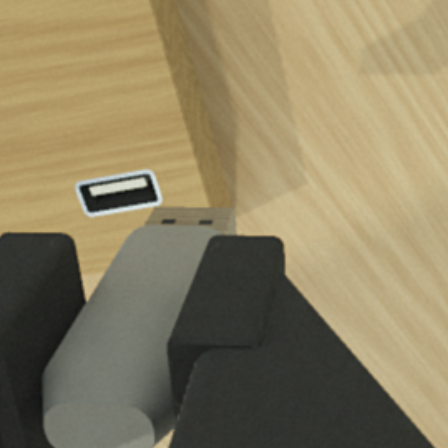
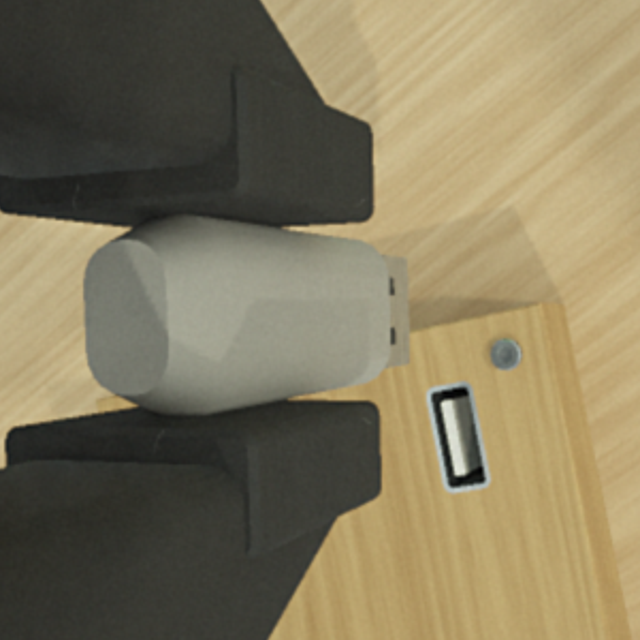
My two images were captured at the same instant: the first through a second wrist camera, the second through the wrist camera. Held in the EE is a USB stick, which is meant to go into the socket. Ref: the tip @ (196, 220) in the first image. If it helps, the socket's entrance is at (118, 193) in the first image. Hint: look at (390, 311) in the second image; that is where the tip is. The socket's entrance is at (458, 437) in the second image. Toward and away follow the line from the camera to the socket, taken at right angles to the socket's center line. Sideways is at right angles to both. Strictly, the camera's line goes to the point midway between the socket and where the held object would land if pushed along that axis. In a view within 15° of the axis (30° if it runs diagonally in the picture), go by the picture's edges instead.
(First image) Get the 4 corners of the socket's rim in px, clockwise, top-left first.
(77, 185), (150, 172), (159, 201), (88, 213)
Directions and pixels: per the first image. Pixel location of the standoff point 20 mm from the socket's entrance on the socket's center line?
(84, 244)
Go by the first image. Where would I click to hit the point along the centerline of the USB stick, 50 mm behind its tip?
(99, 430)
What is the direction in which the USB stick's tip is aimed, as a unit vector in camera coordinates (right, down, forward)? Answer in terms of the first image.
[0.03, -0.52, 0.85]
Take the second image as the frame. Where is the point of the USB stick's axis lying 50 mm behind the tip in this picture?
(126, 317)
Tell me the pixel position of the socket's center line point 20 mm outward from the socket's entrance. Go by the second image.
(405, 457)
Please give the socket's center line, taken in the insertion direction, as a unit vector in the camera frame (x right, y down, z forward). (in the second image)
[0.34, -0.04, 0.94]
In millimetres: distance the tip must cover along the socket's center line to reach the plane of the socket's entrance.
16.9 mm
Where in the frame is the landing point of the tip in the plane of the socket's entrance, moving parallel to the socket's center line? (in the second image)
(436, 312)
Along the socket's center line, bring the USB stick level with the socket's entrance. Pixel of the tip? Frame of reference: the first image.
(213, 179)
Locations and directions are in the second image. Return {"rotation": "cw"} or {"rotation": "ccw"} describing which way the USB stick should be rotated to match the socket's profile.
{"rotation": "ccw"}
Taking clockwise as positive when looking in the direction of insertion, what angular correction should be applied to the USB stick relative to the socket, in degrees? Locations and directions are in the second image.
-11°
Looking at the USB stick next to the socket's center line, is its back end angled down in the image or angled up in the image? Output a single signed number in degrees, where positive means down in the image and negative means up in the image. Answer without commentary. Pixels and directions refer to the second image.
1
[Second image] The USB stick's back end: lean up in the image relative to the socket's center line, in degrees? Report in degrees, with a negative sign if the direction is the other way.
-1
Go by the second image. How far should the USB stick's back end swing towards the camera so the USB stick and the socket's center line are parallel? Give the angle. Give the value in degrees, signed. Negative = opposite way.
1
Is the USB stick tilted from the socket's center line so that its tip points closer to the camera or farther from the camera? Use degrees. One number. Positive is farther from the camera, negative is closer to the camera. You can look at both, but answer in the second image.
-1
